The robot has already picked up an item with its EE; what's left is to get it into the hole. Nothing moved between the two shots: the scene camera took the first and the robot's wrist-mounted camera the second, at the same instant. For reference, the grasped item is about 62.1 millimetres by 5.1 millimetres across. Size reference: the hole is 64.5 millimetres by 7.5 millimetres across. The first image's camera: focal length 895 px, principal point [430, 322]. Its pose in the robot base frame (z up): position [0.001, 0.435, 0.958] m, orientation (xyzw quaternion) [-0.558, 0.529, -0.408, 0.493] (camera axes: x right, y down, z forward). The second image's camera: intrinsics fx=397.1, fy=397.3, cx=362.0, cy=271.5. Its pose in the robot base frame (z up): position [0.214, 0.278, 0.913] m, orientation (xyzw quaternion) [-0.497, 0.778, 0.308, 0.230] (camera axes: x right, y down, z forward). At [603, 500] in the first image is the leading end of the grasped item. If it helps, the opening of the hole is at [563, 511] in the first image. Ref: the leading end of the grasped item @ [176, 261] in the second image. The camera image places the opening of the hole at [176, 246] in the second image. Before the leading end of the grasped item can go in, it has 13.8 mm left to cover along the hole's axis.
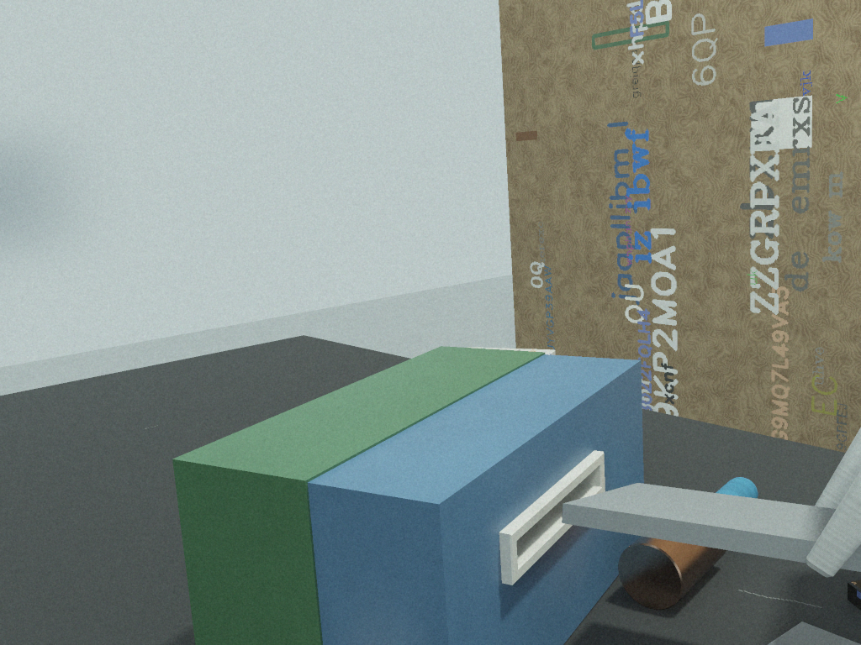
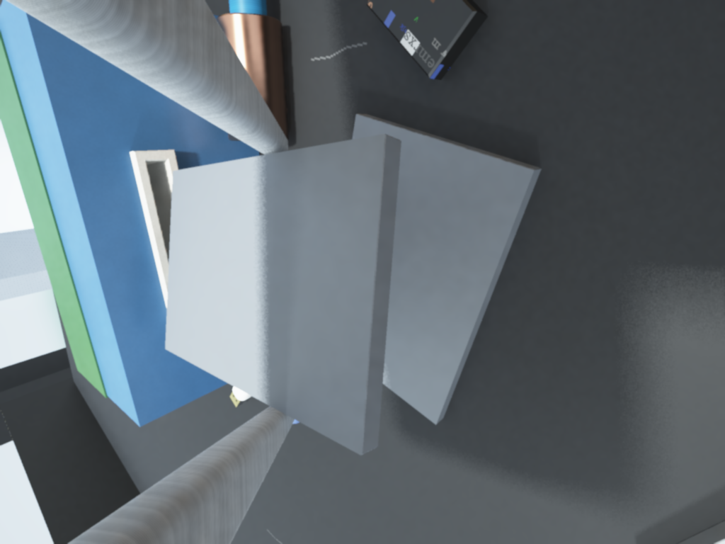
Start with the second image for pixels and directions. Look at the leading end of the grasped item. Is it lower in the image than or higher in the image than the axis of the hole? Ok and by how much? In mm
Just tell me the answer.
5 mm lower
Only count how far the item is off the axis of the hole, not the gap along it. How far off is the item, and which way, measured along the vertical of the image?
5 mm toward the bottom
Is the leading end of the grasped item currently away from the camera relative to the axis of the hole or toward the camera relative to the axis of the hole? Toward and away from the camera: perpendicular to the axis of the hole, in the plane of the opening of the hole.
Toward
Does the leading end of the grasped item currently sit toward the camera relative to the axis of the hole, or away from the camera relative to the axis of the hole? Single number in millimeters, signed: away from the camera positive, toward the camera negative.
-5
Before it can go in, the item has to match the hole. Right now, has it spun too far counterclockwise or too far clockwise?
clockwise
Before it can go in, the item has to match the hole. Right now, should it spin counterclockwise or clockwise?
counterclockwise
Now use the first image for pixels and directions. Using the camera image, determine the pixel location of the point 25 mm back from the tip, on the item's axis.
[689, 513]
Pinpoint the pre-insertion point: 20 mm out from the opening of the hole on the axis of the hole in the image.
[627, 521]
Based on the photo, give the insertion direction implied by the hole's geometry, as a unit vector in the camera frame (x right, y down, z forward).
[-0.86, -0.04, 0.51]
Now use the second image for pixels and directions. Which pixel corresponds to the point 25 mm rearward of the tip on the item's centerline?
[210, 267]
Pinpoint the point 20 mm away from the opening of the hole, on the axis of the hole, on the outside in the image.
[200, 249]
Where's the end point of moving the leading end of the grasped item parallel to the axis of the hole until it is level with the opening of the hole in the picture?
[160, 258]
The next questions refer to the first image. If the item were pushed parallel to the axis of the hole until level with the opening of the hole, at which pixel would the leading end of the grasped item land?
[558, 494]
